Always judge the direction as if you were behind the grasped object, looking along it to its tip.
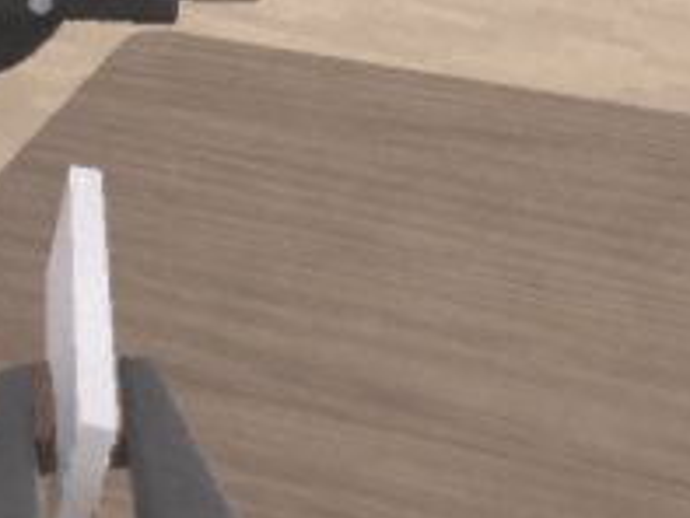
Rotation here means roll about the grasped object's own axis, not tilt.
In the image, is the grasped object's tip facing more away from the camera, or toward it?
Away
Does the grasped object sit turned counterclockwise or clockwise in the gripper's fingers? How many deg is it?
Clockwise, 15°
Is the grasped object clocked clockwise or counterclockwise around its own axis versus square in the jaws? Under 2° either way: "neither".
Clockwise
